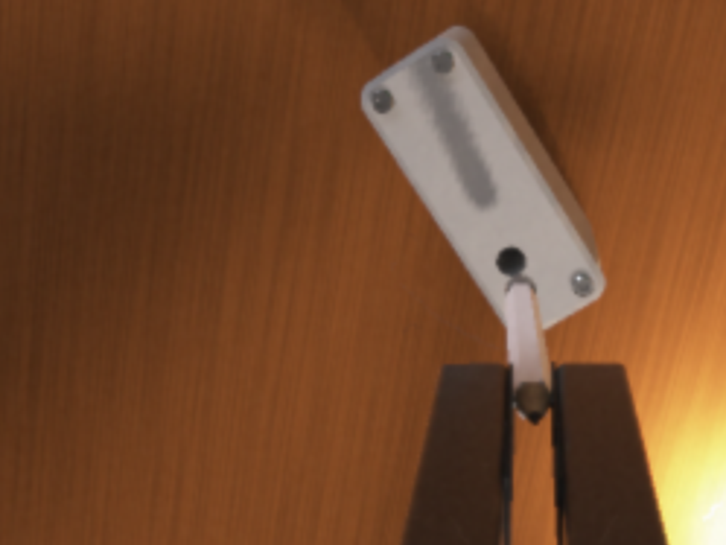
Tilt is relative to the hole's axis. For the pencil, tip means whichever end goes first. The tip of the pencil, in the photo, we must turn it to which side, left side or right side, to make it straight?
right
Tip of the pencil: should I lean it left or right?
Right.
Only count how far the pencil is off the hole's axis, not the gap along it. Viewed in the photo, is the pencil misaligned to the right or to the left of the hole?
Right
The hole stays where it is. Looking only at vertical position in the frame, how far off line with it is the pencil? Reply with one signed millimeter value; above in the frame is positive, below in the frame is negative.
-2 mm
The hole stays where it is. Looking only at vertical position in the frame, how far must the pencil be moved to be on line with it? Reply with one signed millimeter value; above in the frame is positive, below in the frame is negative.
+2 mm
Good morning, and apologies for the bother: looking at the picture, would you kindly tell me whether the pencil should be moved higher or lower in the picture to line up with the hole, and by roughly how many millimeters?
Higher, by 2 mm
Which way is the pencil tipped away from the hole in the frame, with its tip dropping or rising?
dropping
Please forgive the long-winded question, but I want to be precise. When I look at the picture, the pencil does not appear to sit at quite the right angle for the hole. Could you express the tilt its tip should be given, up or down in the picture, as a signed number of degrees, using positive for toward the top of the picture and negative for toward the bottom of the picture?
+3.3°
